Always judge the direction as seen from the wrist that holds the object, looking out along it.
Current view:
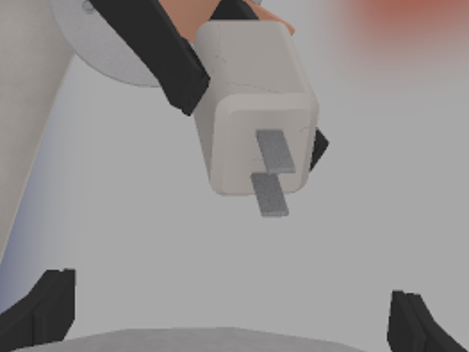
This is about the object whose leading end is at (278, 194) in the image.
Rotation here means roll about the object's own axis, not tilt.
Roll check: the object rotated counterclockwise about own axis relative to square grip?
no
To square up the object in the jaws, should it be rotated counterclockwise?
yes
